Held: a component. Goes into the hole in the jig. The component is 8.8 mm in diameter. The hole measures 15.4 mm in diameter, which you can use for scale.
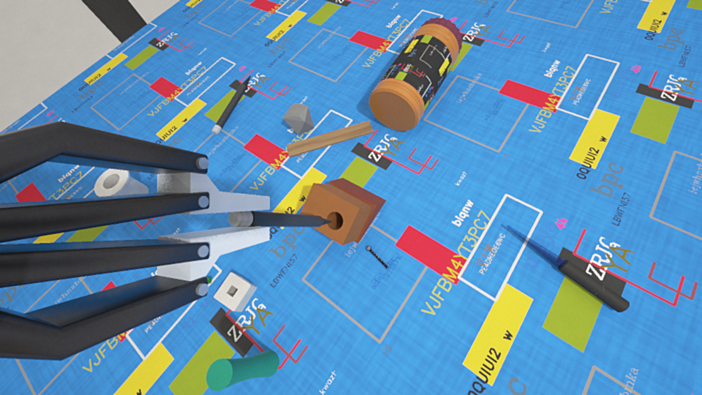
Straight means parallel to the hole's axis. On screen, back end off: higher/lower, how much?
Higher, 6°

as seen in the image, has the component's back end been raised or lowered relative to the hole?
it's been raised.

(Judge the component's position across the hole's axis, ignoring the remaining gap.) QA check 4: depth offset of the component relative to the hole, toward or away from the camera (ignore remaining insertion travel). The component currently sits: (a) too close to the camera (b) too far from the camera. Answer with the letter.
b

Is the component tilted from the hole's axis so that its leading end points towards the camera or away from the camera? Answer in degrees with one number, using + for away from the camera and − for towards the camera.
-2

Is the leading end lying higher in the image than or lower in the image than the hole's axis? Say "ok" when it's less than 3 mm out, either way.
ok
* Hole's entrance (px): (334, 220)
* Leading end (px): (331, 221)
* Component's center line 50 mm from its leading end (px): (294, 220)
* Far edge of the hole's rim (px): (326, 222)
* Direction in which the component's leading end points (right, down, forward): [0.44, 0.10, 0.89]
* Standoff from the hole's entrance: 1 mm
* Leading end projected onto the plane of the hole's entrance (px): (332, 221)
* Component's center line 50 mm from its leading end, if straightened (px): (297, 228)
